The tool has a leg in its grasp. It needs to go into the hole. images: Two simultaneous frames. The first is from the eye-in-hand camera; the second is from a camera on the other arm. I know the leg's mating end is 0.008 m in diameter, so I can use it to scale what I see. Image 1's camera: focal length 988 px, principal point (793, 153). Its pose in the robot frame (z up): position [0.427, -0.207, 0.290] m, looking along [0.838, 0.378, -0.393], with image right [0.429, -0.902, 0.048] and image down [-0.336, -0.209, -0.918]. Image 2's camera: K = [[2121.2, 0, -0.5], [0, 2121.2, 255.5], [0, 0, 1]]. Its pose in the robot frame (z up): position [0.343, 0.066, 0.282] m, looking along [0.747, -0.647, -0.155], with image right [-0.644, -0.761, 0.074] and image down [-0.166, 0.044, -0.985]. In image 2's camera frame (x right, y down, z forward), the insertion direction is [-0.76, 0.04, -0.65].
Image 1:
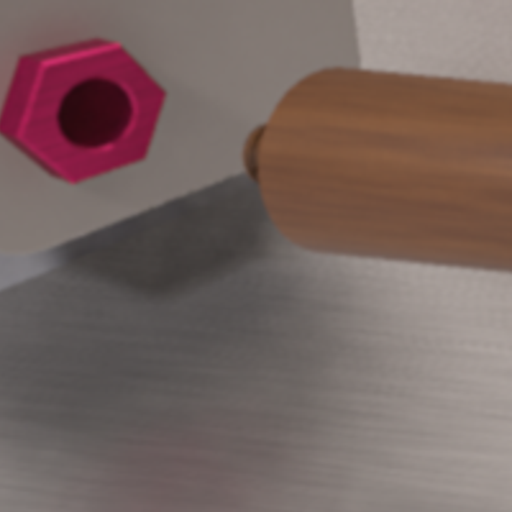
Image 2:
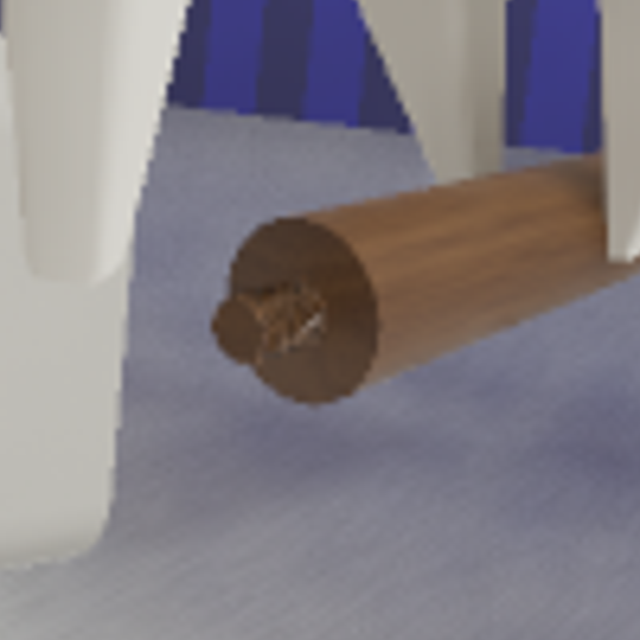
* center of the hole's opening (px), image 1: (98, 114)
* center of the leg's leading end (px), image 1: (269, 153)
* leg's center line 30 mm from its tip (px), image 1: (470, 173)
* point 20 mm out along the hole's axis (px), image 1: (202, 145)
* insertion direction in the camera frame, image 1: [-0.90, -0.21, 0.38]
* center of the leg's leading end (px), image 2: (237, 331)
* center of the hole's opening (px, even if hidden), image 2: (53, 356)
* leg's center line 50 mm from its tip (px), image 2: (491, 252)
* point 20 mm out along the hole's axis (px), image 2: (192, 342)
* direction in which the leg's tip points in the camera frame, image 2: [-0.72, 0.17, -0.67]
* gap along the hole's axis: 29.1 mm
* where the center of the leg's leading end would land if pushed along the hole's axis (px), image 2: (40, 350)
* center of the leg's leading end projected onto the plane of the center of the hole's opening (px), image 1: (114, 107)
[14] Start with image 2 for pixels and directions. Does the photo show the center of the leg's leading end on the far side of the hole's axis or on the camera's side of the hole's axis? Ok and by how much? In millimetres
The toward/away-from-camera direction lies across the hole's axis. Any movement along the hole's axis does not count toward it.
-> far side, 1.9 mm
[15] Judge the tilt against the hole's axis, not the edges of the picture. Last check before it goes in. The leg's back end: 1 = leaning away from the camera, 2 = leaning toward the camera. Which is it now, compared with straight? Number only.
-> 1
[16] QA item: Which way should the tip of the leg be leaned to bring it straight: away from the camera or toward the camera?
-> The tip should be leaned 2° away from the camera.
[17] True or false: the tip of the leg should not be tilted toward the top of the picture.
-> False
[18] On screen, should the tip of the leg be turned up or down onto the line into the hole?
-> up
